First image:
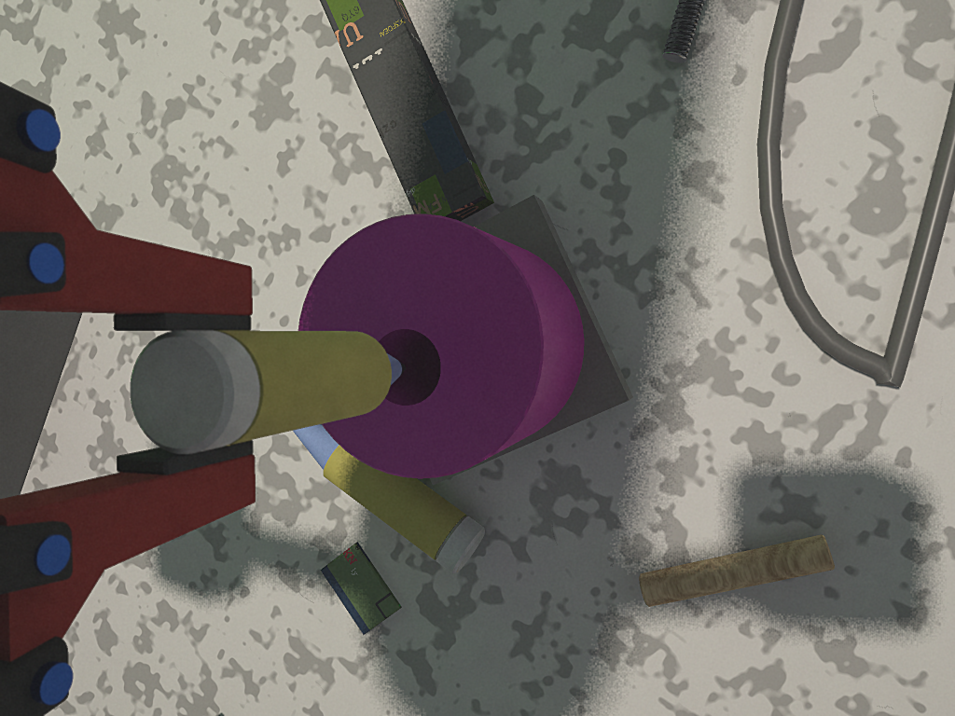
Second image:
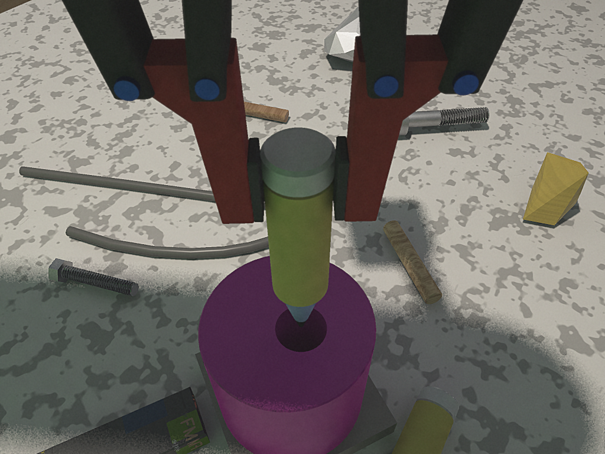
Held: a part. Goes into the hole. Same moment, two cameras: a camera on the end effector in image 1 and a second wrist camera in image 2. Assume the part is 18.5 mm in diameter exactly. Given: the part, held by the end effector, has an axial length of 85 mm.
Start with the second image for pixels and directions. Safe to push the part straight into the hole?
Yes. It's lined up and straight, so push it straight in.
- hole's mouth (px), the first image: (404,367)
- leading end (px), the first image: (402,367)
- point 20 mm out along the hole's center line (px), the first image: (371,371)
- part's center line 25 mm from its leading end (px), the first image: (358,372)
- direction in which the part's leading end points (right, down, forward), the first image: [0.30, -0.03, 0.95]
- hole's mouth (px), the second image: (301,328)
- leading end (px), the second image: (301,325)
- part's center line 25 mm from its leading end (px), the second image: (300,287)
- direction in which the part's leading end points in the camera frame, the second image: [0.01, 0.66, 0.75]
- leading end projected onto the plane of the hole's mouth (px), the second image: (301,327)
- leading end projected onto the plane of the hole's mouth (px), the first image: (405,367)
